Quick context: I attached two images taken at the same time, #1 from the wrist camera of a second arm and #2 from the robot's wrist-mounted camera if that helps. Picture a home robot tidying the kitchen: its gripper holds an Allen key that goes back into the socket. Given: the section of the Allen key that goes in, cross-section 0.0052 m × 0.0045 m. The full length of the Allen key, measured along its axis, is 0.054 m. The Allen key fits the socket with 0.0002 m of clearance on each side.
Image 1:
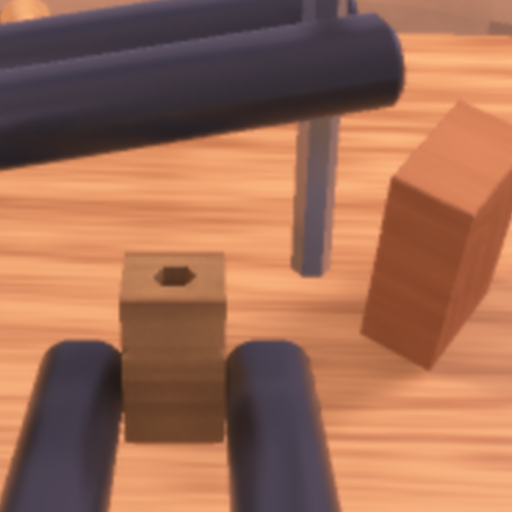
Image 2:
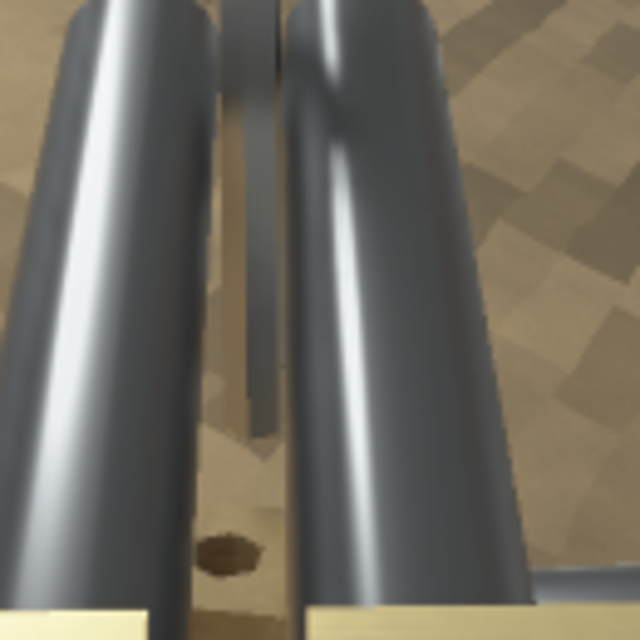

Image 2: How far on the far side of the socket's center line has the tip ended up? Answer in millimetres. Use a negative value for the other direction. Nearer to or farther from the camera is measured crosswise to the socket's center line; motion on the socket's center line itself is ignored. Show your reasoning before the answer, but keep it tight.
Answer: Image 2: tip at (253, 427), socket at (225, 555)
Image 1: tip at (310, 270), socket at (173, 275)
Let g be the gap along the axis, d the offset away from image 2's camera, and s the offset to the right in image 2
s ≈ 2.3 mm
In image 2 it looks 9.8 mm out along the axis: 0.84 g + 0.55 d = 9.8
In image 1 it looks 17.9 mm across the axis (right is positive): 0.99 d + 0.16 s = 17.9
Solving: g = 0.1 mm, d = 17.7 mm
Answer: 17.7

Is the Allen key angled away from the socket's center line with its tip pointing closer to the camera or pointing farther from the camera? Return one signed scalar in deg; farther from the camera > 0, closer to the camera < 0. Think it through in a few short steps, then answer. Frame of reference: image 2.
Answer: If it were straight, the Allen key would be seen about 60° from end-on
It's seen about 60° from end-on
Its back end leans 60 - 60 = 0°
Answer: 0

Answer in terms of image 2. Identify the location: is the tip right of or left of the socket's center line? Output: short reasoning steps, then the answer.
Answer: Tip at (253, 427), socket at (225, 555)
Gap along the axis ≈ 0.1 mm
Pushed straight in, it lands at (253, 429)
Its miss has a component of 29.4 px right
Scale that way ≈ 12.94 px/mm
Offset = 29.4 / 12.94 = 2.3 mm
Answer: right

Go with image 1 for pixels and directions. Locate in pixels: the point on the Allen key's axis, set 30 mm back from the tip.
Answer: (322, 50)

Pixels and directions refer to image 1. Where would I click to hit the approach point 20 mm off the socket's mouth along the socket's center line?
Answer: (171, 133)

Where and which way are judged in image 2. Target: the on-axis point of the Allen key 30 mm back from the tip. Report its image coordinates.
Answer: (250, 81)

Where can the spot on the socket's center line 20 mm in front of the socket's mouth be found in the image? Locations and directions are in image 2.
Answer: (222, 306)

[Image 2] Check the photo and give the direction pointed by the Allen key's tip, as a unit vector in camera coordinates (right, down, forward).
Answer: [0.01, 0.96, 0.27]

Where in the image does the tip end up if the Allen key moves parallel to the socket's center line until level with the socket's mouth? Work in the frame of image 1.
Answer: (310, 271)

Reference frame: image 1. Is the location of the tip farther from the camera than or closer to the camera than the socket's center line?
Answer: farther
